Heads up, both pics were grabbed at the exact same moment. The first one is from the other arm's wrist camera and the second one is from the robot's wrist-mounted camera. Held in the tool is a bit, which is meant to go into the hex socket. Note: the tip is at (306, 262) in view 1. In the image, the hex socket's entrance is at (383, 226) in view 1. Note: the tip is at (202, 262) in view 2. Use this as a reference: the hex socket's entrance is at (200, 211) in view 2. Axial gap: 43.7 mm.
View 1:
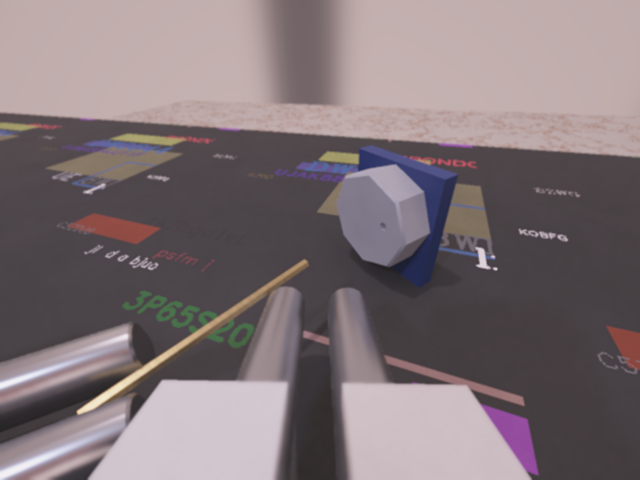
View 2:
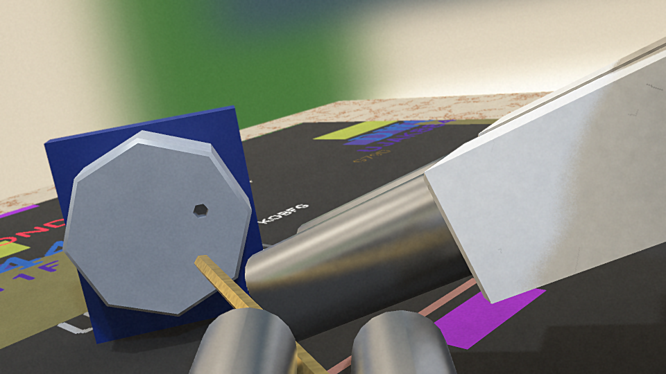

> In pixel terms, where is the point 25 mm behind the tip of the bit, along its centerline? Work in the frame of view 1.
(256, 296)

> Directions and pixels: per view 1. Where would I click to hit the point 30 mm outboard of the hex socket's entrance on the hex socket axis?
(332, 248)

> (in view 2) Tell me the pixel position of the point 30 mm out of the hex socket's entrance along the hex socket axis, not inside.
(200, 240)

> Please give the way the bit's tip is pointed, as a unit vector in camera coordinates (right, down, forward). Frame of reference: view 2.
[-0.39, -0.14, 0.91]

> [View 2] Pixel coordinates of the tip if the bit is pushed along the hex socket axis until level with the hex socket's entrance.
(202, 214)

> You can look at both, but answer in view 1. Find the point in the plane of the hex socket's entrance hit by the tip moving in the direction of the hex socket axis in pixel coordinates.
(383, 228)

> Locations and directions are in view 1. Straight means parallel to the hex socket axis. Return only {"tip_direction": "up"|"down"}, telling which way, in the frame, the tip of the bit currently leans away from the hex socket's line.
{"tip_direction": "up"}

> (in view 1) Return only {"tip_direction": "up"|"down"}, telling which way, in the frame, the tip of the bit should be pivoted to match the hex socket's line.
{"tip_direction": "down"}

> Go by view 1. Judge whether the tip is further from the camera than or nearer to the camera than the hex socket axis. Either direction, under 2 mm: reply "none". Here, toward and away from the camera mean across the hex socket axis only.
none

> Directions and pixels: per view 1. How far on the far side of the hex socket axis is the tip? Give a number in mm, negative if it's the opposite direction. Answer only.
0.6

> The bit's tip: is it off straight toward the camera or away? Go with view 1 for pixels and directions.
Away, by 10°.

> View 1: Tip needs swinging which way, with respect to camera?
Toward the camera.

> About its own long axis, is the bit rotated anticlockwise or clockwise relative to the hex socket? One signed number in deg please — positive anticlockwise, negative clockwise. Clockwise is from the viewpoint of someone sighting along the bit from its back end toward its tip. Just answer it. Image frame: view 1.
-11

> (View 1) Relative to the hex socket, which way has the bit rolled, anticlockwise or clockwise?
Clockwise

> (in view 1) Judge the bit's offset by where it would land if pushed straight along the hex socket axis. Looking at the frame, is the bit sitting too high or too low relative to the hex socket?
Too low
